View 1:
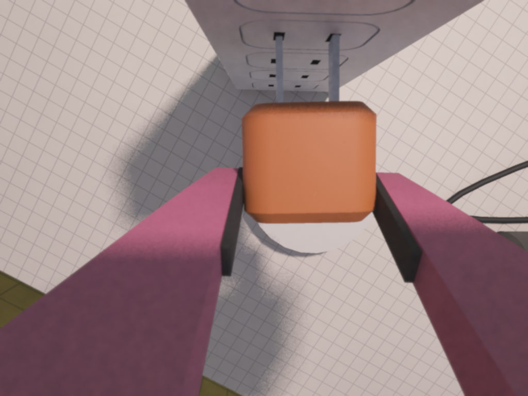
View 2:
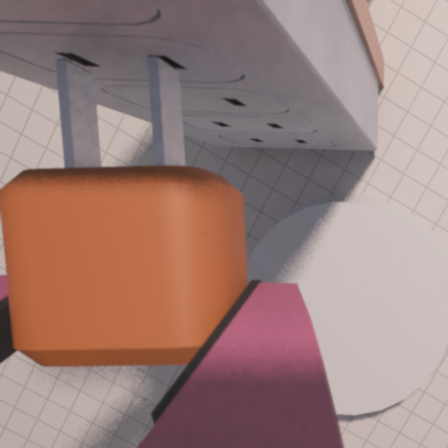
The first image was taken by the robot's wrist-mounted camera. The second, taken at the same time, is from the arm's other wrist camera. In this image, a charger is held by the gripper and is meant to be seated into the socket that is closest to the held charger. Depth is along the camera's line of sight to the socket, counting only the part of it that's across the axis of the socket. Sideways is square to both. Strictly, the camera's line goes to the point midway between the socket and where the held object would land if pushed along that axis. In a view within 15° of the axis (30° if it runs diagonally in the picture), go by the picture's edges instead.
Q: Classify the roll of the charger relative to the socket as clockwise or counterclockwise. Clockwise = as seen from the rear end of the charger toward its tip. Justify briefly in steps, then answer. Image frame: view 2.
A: Across its tip, its midline runs from (70, 65) to (168, 62)
Matched to the socket, that would run from (69, 65) to (169, 63)
So it's rolled about 2° counterclockwise
Final answer: counterclockwise

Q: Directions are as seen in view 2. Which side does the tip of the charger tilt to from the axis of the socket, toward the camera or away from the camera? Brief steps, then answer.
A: Tip at (119, 64)
30 mm back along its center line: (135, 276)
If it were straight, that would be at (133, 276)
The difference has a component of 1.8 px toward the camera
At about 0.66 px/mm, that's 1.8 / 0.66 = 2.7 mm
Its rear end leans asin(2.7 / 30) = 5° that way, so its tip points away from the camera
Final answer: away

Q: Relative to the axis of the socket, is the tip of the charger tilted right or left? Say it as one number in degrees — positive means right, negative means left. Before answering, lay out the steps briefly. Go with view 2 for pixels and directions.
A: Tip at (119, 64)
30 mm back along its center line: (135, 276)
If it were straight, that would be at (133, 276)
The difference has a component of 1.6 px right
At about 7.56 px/mm, that's 1.6 / 7.56 = 0.2 mm
Its rear end leans asin(0.2 / 30) = 0° that way
Final answer: 0

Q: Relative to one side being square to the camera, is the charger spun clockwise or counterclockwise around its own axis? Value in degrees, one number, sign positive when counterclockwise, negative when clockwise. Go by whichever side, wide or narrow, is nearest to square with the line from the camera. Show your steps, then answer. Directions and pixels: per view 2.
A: Across its tip, its midline runs from (70, 65) to (168, 62)
Square to the camera, that would run from (59, 56) to (174, 70)
So it's rolled about 29° counterclockwise
Final answer: 29

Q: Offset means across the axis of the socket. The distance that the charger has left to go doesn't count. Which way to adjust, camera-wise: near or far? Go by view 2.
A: Far.

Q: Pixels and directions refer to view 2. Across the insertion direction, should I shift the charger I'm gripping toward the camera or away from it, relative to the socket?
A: I should shift it away from the camera.
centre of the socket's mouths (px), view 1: (305, 37)
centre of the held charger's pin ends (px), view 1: (306, 39)
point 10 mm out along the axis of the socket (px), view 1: (304, 81)
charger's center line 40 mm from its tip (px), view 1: (307, 210)
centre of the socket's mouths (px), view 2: (123, 61)
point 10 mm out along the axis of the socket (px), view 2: (128, 134)
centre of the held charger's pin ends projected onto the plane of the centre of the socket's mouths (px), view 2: (119, 58)
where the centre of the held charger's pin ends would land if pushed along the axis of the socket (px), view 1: (306, 35)

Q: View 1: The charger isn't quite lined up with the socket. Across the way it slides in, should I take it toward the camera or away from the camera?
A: away

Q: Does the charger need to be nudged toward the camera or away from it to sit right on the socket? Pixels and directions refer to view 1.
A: Away from it
